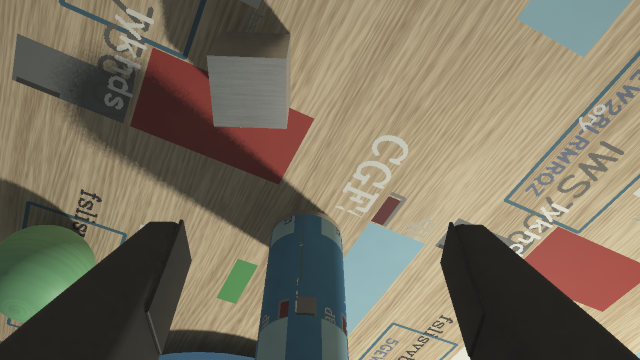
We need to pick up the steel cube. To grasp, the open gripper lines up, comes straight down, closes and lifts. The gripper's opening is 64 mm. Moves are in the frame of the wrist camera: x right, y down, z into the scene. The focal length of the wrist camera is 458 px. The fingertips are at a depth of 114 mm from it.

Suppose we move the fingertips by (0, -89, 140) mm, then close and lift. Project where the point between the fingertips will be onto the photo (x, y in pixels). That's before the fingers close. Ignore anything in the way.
(318, 47)

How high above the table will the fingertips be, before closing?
7 mm

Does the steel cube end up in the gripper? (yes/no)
no

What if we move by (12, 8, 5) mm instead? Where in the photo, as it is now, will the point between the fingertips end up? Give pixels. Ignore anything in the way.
(363, 269)

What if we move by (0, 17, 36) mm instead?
(317, 279)
